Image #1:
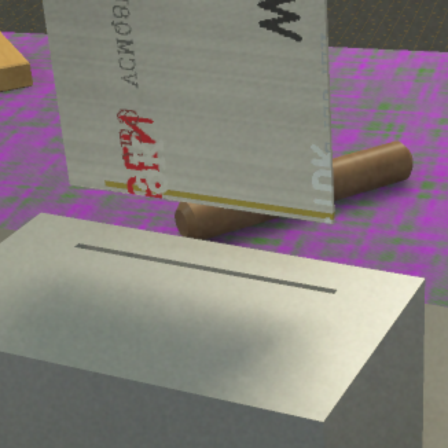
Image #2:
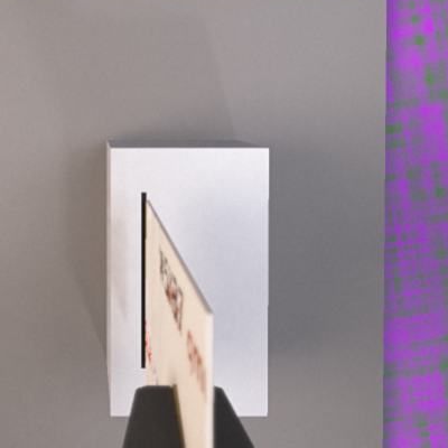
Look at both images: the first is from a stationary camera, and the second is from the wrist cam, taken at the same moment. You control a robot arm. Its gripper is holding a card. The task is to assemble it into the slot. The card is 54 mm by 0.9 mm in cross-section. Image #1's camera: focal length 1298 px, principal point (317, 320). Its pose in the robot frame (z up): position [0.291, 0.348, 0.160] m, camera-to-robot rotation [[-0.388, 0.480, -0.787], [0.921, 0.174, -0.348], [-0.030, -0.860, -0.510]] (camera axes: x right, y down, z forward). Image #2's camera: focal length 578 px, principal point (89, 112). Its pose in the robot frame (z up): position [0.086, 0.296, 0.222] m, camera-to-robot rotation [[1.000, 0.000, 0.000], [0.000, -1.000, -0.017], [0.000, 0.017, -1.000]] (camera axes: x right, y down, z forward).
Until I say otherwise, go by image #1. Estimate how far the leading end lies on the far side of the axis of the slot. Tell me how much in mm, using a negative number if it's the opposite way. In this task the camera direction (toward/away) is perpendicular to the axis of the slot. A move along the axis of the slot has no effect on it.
0

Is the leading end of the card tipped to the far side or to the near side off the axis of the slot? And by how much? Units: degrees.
0 degrees
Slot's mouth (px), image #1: (201, 267)
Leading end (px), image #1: (197, 203)
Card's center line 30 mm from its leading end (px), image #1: (182, 44)
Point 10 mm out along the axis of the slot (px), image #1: (197, 219)
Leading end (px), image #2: (147, 294)
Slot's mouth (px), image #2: (143, 280)
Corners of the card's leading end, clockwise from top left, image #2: (145, 204), (149, 204), (148, 382), (145, 382)
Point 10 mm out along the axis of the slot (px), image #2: (147, 291)
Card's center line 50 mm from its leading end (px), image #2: (172, 380)
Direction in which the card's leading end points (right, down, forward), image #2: [0.00, -0.03, 1.00]
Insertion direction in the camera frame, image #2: [0.00, -0.02, 1.00]
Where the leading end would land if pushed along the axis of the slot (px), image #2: (142, 279)
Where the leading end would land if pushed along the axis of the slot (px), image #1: (202, 267)
